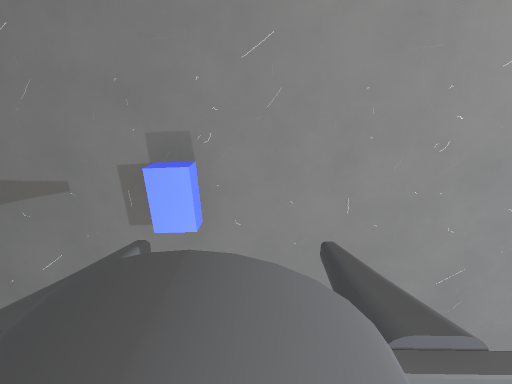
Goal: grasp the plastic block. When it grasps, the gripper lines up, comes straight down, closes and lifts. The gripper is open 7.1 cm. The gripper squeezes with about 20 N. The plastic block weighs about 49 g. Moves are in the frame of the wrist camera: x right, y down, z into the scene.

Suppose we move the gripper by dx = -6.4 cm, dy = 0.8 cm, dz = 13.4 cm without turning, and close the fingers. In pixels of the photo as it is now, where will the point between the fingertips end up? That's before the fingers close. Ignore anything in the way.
(179, 225)

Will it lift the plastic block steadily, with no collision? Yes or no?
Yes

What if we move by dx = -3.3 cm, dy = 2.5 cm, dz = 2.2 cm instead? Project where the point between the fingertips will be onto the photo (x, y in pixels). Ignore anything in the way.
(173, 288)

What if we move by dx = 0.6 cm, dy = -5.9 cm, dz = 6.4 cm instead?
(252, 139)

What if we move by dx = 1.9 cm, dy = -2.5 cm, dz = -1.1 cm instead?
(283, 190)

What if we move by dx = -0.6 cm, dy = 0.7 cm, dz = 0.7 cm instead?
(223, 262)

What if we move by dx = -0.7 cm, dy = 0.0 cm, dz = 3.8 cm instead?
(229, 234)

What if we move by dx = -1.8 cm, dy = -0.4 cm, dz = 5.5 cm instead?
(214, 222)

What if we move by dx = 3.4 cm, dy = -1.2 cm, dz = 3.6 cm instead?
(301, 213)

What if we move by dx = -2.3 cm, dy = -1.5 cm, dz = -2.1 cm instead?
(160, 218)
